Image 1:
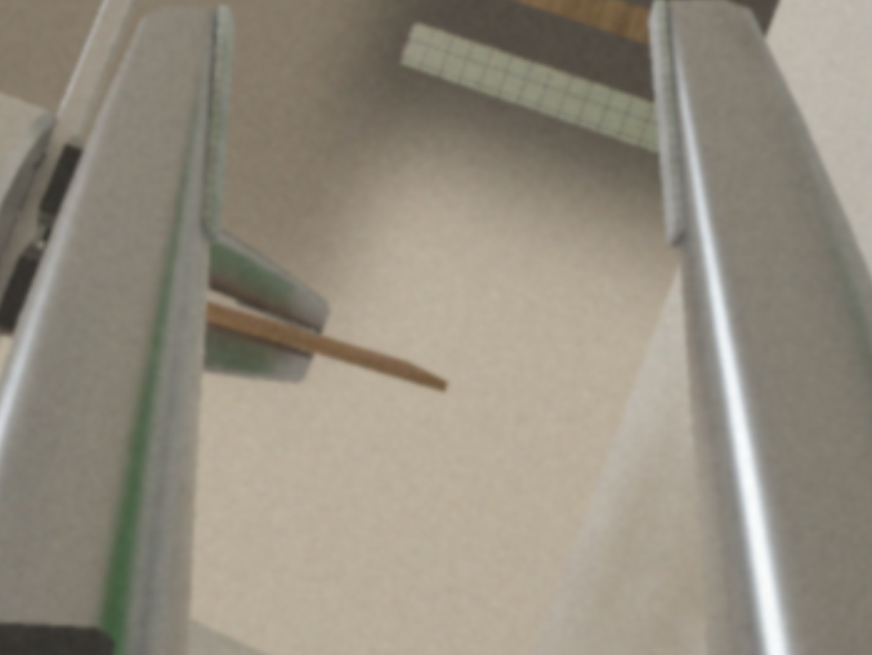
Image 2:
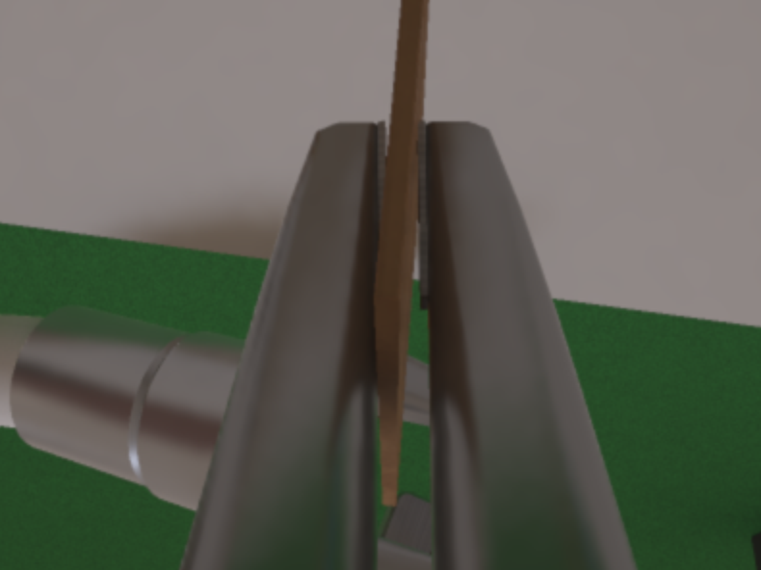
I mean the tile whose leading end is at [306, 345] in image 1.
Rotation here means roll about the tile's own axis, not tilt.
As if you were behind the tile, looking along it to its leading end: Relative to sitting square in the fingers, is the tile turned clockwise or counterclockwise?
clockwise

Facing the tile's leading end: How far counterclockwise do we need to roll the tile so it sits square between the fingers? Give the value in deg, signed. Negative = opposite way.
-5
